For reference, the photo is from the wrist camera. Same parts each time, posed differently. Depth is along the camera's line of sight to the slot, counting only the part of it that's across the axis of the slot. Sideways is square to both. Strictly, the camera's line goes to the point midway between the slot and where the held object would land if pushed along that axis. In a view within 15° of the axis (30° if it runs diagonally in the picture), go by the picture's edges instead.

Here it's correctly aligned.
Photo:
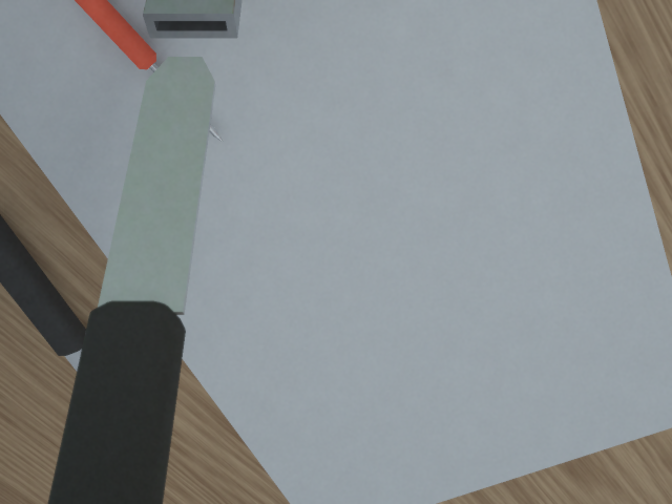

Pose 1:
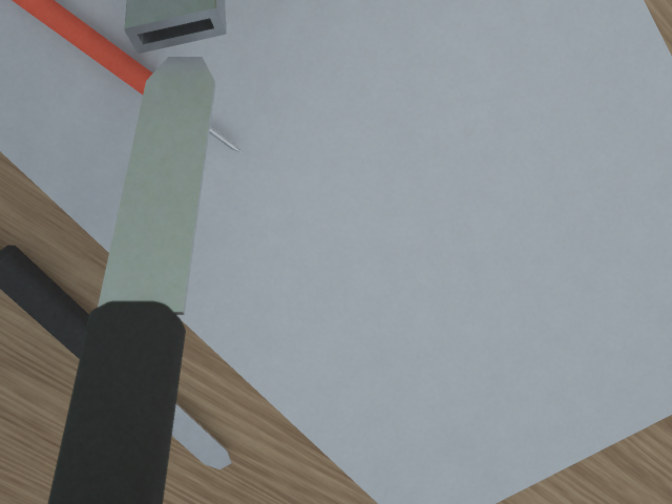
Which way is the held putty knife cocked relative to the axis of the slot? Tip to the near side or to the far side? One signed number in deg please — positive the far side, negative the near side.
-2

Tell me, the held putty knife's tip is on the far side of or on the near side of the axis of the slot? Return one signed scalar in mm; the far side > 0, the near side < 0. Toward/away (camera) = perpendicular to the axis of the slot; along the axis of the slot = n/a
4.8

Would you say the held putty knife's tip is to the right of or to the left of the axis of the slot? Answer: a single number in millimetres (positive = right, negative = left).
2.1
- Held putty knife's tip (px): (185, 57)
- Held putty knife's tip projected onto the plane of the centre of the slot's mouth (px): (185, 49)

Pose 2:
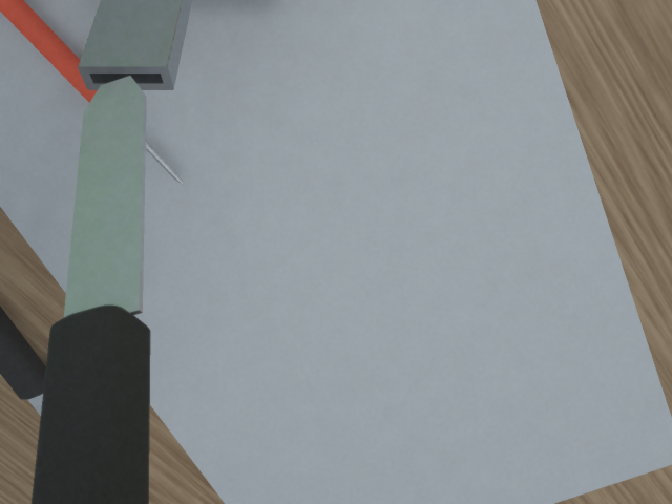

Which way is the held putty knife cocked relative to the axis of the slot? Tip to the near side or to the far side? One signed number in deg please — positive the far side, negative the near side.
4

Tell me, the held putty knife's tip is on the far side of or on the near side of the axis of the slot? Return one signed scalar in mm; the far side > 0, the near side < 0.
-0.6

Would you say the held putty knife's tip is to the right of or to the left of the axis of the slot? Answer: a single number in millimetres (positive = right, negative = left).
-2.1
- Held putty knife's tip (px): (116, 81)
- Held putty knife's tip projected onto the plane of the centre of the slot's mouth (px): (118, 73)

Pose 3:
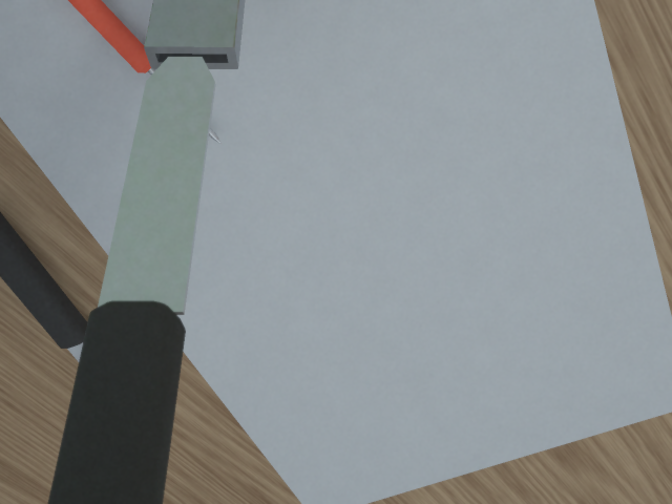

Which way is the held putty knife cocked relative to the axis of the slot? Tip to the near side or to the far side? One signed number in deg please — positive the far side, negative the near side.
3

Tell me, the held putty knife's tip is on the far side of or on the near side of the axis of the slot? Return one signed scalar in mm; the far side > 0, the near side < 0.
-4.9

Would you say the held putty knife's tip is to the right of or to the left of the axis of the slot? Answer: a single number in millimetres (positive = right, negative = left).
-1.5
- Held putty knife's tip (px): (185, 57)
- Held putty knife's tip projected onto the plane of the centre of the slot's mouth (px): (187, 42)

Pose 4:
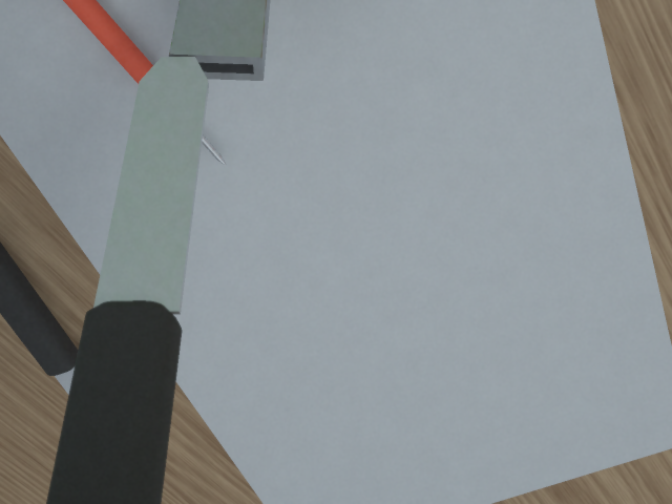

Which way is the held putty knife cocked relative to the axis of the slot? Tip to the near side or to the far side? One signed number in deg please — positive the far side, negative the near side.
0

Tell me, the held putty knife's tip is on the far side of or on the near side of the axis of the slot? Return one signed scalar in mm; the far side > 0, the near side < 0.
-0.8

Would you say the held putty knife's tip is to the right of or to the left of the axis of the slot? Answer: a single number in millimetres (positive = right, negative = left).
-9.0
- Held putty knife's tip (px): (178, 57)
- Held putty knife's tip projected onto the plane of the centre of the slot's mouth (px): (178, 56)

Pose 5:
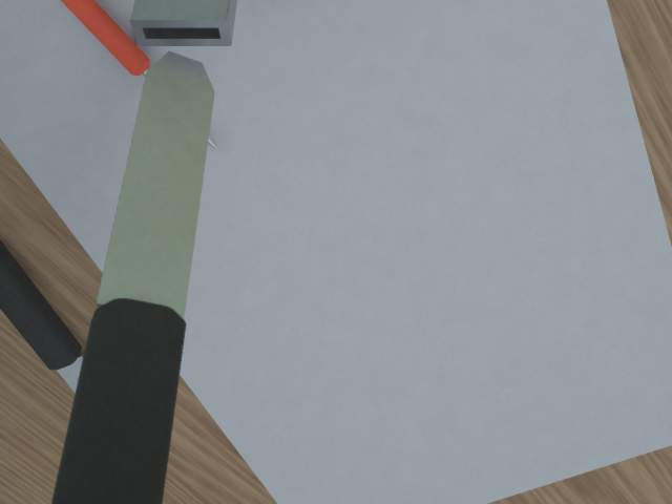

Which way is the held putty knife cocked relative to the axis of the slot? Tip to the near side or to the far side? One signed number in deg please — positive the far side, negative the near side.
0

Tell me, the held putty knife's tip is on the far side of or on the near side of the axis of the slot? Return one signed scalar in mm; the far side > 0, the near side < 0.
5.3

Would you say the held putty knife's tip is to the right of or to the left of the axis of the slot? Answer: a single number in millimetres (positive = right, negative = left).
1.7
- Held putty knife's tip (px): (185, 57)
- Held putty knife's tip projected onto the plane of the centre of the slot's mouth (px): (186, 52)

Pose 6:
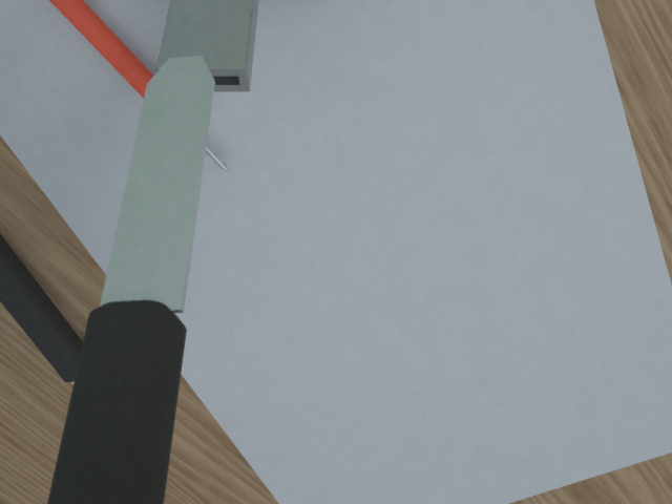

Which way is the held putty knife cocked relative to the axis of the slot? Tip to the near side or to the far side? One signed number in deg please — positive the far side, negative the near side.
0

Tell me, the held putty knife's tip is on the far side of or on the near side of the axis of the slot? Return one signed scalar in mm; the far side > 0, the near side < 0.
-6.1

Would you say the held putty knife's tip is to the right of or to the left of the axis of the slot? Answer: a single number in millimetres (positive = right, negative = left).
-5.0
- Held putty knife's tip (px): (185, 57)
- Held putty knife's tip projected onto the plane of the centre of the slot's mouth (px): (185, 57)

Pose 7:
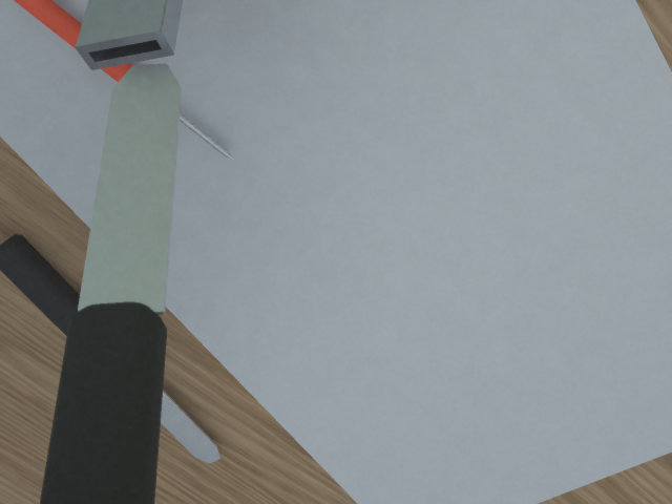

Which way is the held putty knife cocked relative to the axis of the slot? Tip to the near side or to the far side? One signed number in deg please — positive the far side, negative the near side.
2

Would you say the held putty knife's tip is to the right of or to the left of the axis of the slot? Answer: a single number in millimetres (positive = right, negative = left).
6.0
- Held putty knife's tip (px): (150, 65)
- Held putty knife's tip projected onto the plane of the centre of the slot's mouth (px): (151, 56)
